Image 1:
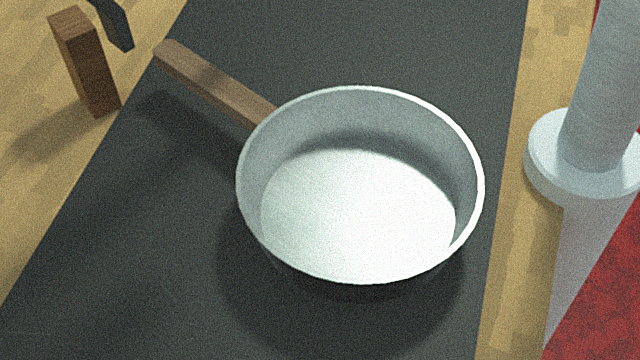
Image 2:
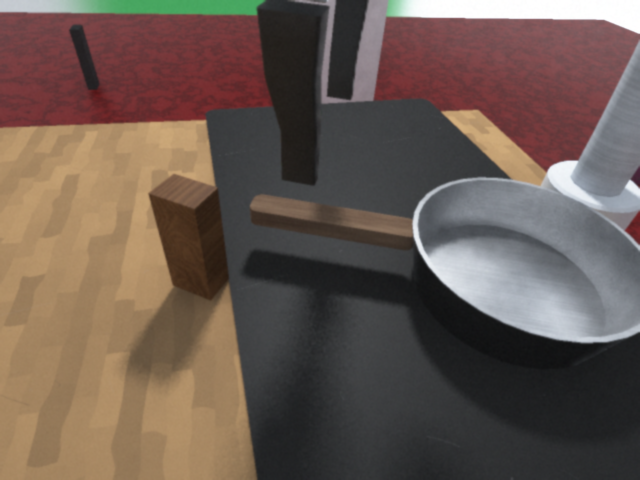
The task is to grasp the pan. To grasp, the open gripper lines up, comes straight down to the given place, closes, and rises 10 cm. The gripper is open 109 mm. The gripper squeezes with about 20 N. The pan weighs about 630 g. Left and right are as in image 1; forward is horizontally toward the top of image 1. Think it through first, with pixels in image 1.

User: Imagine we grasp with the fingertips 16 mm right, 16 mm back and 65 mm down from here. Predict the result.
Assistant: Open fingertips: (165, 122) and (272, 47)
Their height above the table: 46 mm
Way in: clear.
Between the pads: nothing. They close 3 mm short of it.
Answer: The fingers miss it, and close on air.
